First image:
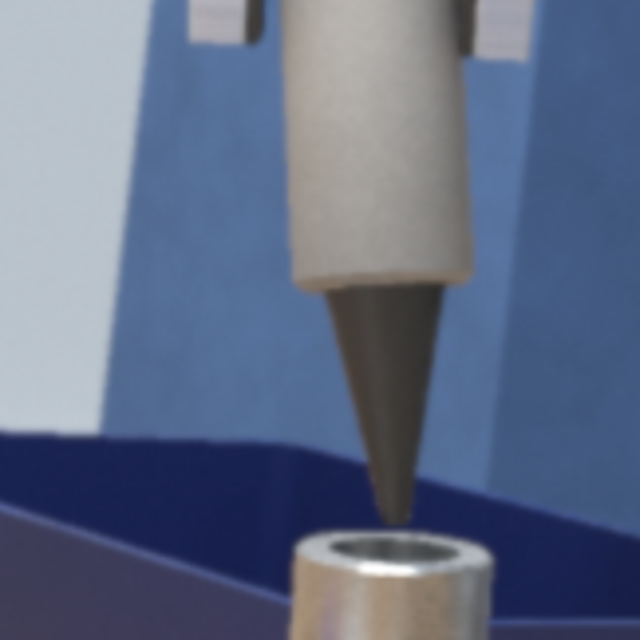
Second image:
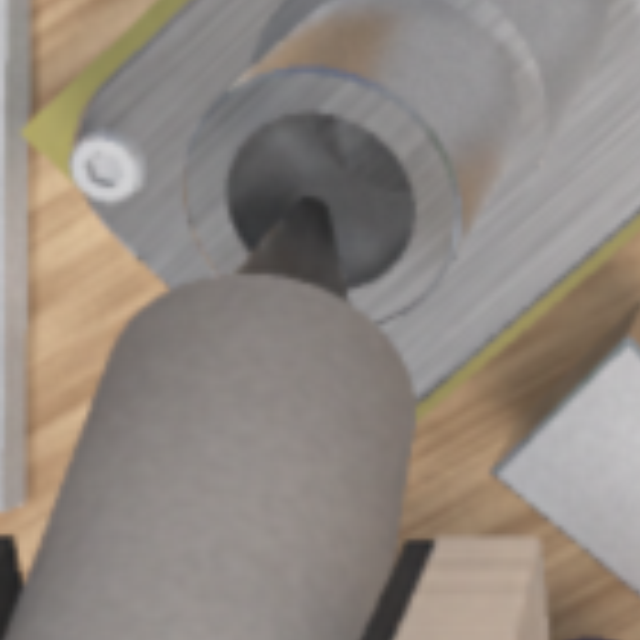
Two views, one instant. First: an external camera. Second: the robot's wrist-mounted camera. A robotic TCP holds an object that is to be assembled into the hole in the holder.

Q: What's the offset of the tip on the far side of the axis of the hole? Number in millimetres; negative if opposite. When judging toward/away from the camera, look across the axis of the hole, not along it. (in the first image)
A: 0

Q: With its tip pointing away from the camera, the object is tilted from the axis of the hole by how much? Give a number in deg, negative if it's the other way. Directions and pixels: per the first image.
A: -10

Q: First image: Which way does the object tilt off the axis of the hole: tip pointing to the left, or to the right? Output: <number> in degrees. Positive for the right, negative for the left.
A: 6

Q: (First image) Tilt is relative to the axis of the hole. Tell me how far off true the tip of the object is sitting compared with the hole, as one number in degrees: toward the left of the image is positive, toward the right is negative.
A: -6°

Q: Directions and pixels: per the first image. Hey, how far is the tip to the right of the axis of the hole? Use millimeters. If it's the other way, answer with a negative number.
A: 0
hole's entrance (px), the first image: (394, 550)
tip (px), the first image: (396, 525)
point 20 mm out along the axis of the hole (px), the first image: (407, 340)
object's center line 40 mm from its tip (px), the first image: (375, 106)
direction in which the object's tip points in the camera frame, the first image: [0.06, 0.98, -0.17]
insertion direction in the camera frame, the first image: [-0.06, 1.00, 0.00]
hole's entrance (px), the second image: (321, 203)
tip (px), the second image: (311, 212)
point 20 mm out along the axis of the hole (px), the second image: (236, 307)
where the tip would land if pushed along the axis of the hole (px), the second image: (320, 200)
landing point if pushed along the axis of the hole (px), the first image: (394, 550)

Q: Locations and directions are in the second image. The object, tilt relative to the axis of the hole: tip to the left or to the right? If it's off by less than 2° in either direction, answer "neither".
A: left

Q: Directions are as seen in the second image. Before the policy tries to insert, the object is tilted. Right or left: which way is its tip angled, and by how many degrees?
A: Left, 6 degrees
